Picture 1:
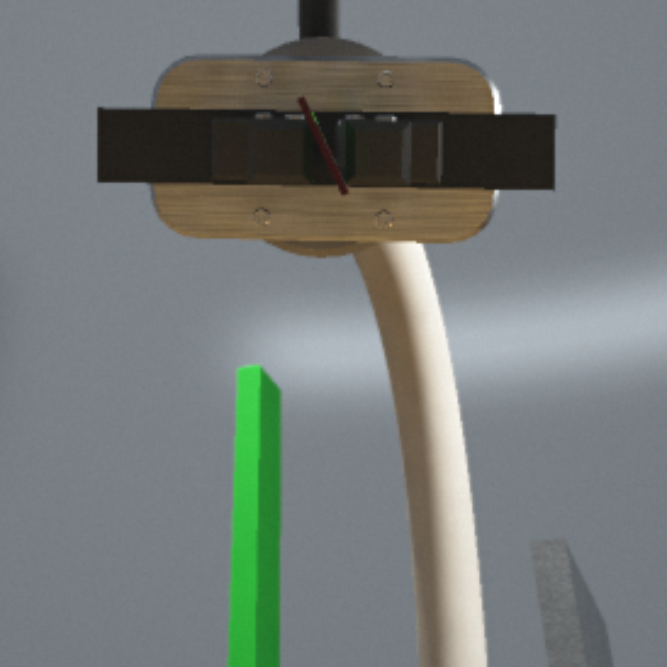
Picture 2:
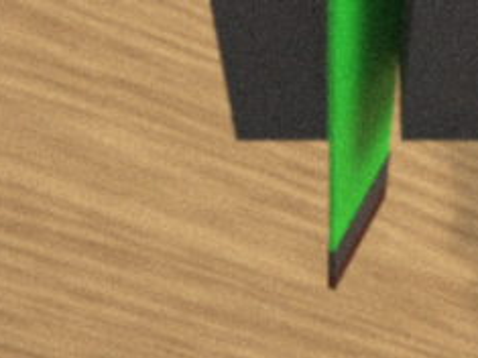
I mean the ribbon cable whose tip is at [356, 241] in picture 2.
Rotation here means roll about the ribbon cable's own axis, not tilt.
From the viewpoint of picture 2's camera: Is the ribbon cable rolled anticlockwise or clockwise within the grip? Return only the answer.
Clockwise

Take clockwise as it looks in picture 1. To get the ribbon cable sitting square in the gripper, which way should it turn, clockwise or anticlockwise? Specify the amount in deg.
26 degrees clockwise
